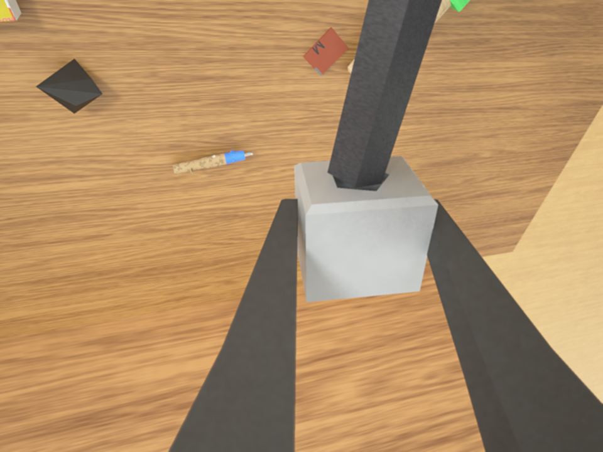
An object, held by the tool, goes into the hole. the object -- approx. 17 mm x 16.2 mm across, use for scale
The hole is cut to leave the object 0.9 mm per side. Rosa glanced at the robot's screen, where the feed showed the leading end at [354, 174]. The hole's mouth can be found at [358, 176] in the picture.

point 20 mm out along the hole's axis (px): [363, 115]
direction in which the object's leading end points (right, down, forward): [-0.18, 0.81, 0.55]
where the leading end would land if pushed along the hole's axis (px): [354, 178]
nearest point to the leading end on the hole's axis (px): [359, 172]
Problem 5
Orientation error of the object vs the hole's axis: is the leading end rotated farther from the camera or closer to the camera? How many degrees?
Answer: closer, 3°
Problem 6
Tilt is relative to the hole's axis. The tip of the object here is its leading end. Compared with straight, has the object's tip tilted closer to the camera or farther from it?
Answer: Closer to the camera.
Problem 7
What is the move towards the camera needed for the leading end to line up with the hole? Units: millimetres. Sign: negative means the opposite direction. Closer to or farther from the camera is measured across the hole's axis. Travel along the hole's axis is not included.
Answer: -1.6
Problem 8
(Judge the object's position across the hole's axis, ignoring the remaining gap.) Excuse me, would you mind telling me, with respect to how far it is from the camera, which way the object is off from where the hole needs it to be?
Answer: Too near the camera
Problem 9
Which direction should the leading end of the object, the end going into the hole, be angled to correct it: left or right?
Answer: right
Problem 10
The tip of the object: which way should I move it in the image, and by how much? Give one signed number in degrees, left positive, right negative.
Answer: -11°
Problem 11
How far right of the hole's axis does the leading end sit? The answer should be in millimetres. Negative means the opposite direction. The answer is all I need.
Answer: -1.4
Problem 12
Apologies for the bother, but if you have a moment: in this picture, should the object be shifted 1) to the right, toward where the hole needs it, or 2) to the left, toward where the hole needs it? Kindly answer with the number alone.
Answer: 1
